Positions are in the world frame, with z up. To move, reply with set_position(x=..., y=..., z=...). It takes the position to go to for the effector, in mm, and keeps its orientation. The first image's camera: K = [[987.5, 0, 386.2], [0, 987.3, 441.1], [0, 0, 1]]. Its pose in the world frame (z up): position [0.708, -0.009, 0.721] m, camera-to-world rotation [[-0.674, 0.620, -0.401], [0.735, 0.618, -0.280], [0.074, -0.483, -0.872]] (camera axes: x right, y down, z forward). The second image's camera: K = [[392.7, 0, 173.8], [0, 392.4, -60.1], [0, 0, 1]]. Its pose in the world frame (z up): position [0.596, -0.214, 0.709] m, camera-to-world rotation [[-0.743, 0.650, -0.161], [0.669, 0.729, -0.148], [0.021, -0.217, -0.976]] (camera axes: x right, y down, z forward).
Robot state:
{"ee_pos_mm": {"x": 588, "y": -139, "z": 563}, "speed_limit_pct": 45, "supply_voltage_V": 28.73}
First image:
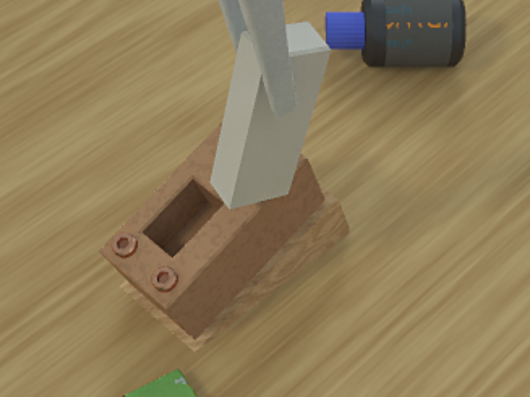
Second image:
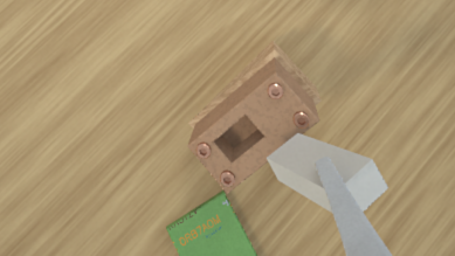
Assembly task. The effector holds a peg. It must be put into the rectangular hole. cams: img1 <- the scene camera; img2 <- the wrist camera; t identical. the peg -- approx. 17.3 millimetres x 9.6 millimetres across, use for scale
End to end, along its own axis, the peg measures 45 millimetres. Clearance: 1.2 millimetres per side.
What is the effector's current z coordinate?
563 mm

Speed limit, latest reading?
45%
